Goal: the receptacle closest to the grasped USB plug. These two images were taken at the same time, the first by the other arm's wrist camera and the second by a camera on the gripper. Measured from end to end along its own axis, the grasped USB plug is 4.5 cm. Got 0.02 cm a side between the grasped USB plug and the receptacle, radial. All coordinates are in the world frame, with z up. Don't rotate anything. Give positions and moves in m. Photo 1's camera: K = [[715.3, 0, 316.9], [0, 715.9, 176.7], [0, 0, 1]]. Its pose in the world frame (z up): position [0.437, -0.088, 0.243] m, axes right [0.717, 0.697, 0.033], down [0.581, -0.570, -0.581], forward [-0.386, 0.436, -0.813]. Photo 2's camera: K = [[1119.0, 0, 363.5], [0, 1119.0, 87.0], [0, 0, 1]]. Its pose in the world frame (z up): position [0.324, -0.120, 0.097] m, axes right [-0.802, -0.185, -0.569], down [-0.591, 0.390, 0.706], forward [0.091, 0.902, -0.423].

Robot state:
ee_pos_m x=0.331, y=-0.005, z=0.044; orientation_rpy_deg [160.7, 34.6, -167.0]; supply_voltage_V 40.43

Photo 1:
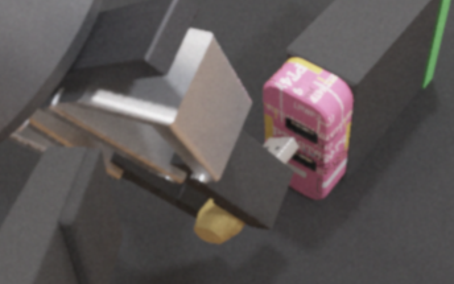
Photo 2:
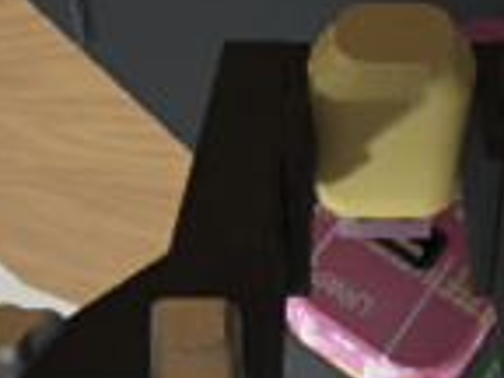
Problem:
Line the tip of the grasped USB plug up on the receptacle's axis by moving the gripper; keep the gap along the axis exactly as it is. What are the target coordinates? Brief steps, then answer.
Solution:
Now at x=0.331, y=-0.005, z=0.044
Move by x=0.000, y=0.000, z=-0.004
x: 0.331 + 0.000 = 0.331
y: -0.005 + 0.000 = -0.005
z: 0.044 - 0.004 = 0.040
Answer: x=0.331, y=-0.005, z=0.040
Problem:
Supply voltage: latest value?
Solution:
40.43 V
